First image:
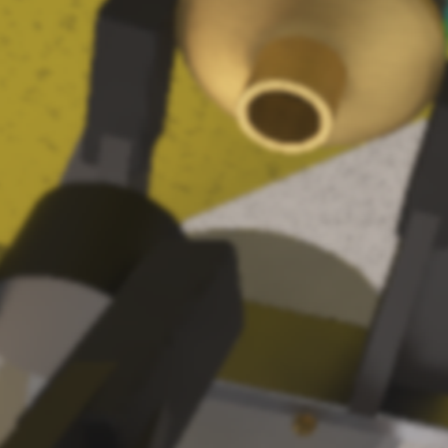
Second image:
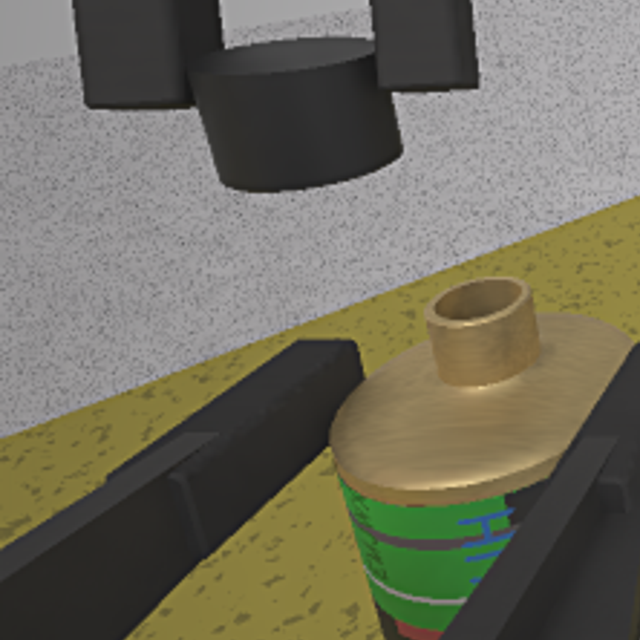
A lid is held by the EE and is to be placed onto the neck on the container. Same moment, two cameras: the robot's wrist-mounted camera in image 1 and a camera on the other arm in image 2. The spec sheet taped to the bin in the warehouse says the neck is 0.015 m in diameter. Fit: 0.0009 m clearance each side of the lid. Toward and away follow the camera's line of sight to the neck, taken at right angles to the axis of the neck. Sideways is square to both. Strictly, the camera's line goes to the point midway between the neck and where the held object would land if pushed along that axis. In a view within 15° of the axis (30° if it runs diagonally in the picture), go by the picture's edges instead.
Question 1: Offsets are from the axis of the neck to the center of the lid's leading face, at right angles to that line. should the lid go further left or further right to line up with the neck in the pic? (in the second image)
further right
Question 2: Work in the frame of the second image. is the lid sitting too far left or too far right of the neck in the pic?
too far left
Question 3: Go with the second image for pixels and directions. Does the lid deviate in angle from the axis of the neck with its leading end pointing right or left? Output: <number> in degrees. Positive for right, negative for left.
0
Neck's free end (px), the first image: (284, 117)
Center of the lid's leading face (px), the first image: (111, 233)
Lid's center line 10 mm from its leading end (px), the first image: (80, 293)
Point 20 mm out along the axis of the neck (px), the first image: (246, 215)
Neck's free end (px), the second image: (478, 298)
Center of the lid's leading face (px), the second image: (316, 163)
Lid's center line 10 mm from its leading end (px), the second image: (299, 96)
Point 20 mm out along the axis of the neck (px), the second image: (456, 181)
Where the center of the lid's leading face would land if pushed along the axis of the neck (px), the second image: (354, 313)
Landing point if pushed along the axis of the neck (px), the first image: (174, 112)
